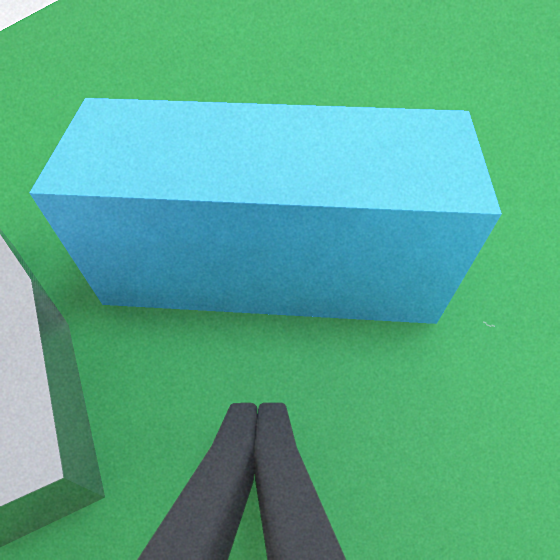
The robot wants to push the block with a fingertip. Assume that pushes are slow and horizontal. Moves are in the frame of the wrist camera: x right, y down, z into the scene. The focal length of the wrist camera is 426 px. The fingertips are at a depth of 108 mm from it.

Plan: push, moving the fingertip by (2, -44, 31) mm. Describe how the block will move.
It slides along with almost no turn.

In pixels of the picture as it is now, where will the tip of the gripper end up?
(270, 255)

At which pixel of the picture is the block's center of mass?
(269, 216)

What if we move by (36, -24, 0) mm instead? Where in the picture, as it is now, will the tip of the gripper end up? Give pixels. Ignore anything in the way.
(401, 327)

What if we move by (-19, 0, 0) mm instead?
(183, 422)
